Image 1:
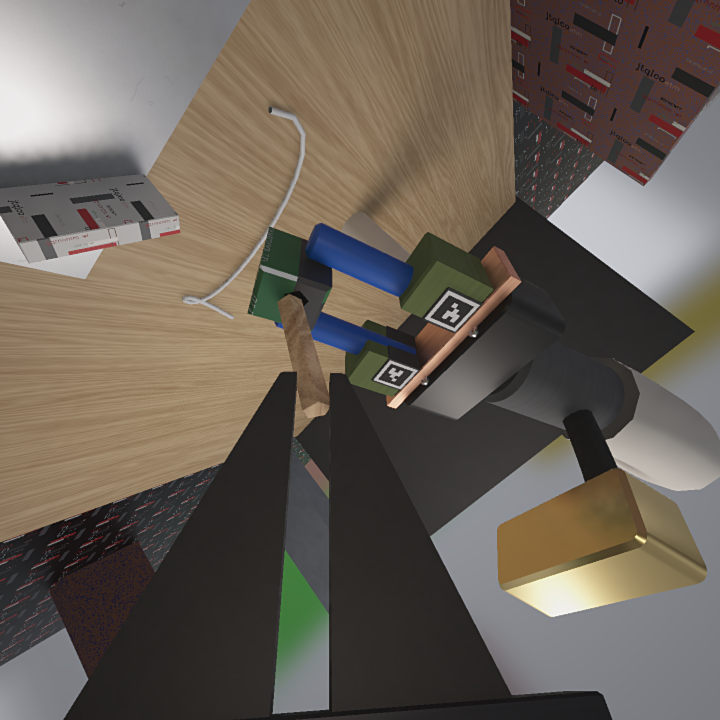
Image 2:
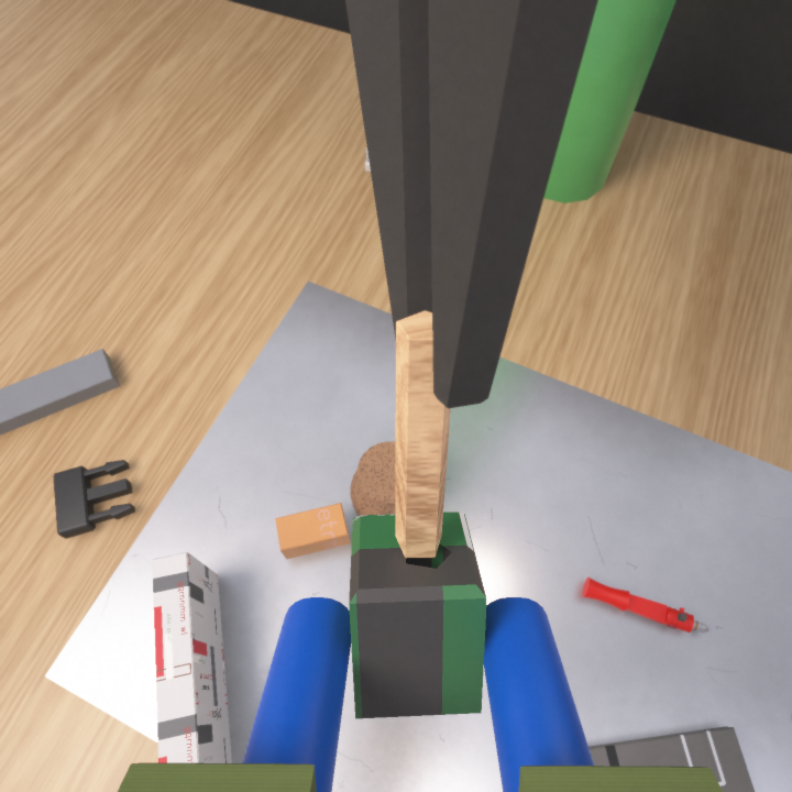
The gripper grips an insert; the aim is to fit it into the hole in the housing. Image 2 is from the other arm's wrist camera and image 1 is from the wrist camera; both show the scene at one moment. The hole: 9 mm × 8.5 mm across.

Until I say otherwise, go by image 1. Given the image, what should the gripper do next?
Swing the insert's tail end 14.2° left and 2.4° toward the camera, pivoting on its tip. Roll it 17.2° clockwise, as seen from its tail end. Move the insert 2 mm right and 1 mm toward the camera. Then guide it straight in.

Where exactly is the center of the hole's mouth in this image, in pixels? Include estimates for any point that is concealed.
[295, 300]

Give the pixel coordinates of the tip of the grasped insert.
[289, 303]

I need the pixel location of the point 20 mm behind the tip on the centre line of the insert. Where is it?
[300, 344]

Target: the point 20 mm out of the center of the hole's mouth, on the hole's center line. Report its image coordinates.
[291, 339]

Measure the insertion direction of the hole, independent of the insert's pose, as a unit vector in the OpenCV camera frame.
[-0.05, -0.74, 0.67]

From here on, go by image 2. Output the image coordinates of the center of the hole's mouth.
[426, 553]

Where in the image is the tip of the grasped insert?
[419, 542]

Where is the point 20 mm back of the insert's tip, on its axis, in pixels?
[421, 461]

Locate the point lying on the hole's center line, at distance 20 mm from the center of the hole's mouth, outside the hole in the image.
[426, 454]

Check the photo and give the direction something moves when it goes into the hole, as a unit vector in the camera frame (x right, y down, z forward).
[0.02, 0.93, 0.37]

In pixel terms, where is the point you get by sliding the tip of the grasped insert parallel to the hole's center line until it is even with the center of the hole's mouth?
[419, 547]

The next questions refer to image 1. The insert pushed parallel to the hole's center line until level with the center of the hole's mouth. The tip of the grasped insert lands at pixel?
[289, 301]

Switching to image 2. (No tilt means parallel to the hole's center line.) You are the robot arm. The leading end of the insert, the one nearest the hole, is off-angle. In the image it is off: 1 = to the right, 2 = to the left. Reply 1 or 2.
2

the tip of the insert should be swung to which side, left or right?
right

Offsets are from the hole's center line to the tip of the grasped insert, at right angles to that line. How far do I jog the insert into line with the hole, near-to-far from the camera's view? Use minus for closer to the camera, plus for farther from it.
-2 mm

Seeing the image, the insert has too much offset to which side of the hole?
The left

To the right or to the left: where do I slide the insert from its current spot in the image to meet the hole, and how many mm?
To the right, 1 mm
